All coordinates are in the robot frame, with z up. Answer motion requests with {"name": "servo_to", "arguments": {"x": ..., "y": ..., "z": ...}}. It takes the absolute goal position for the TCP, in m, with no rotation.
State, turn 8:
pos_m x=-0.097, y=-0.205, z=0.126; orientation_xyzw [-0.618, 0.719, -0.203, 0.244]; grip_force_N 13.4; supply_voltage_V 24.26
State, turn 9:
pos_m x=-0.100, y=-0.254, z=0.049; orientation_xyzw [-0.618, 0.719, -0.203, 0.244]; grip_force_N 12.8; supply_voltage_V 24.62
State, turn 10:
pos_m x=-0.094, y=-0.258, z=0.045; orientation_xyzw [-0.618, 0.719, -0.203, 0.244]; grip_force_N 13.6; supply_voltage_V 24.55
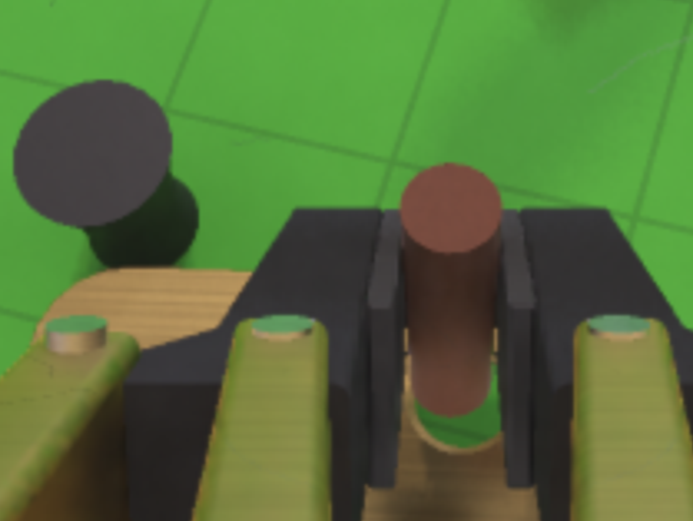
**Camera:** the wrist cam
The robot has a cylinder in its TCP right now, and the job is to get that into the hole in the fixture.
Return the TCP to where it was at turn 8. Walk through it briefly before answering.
Now at x=-0.094, y=-0.258, z=0.045
Move by x=-0.003, y=0.053, z=0.081
x: -0.094 - 0.003 = -0.097
y: -0.258 + 0.053 = -0.205
z: 0.045 + 0.081 = 0.126
=> {"name": "servo_to", "arguments": {"x": -0.097, "y": -0.205, "z": 0.126}}
